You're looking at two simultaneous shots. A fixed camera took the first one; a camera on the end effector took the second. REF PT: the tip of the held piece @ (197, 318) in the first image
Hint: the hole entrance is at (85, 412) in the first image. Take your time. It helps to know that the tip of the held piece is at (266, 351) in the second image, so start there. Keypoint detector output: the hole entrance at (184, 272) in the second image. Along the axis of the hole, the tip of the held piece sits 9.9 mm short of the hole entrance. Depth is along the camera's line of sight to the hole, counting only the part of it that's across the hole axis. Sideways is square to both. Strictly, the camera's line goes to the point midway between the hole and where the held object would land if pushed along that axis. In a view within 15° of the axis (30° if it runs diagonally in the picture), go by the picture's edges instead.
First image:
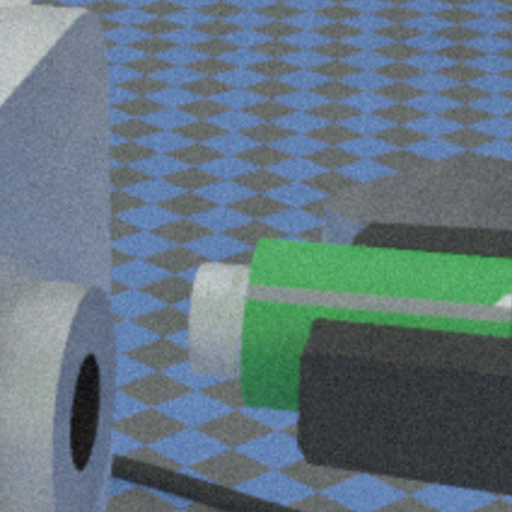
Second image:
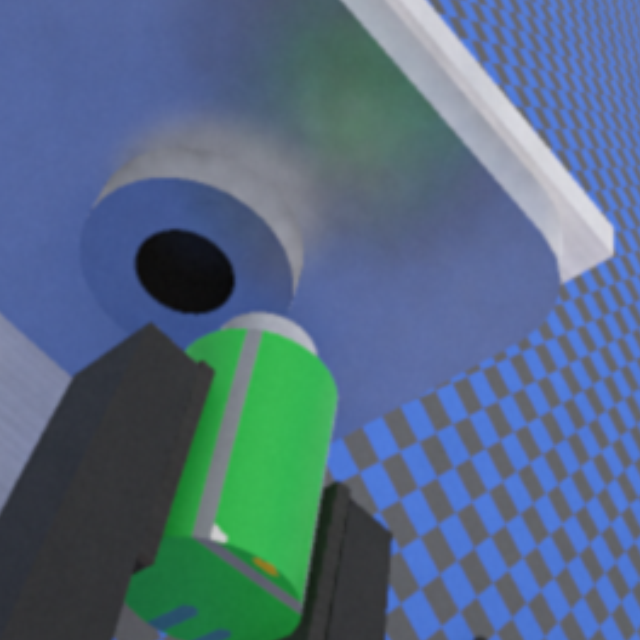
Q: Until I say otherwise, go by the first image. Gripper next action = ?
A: Move the held piece 11 mm down in the image and 5 mm toward the camera. Then push it straight in.

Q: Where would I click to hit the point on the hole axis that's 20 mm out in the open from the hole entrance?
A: (273, 432)

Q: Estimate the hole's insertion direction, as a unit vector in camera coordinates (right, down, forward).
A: [-0.97, -0.12, 0.20]

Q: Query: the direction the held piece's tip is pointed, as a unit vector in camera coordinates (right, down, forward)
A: [-0.98, -0.11, 0.16]

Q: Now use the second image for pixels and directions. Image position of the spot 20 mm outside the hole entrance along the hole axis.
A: (136, 390)

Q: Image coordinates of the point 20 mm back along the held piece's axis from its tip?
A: (231, 490)

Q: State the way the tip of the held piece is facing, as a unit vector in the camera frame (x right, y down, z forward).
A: [-0.04, -0.65, 0.76]

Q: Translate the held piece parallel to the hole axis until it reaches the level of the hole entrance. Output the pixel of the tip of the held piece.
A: (283, 295)

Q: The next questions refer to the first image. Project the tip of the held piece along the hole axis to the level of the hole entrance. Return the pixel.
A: (106, 309)
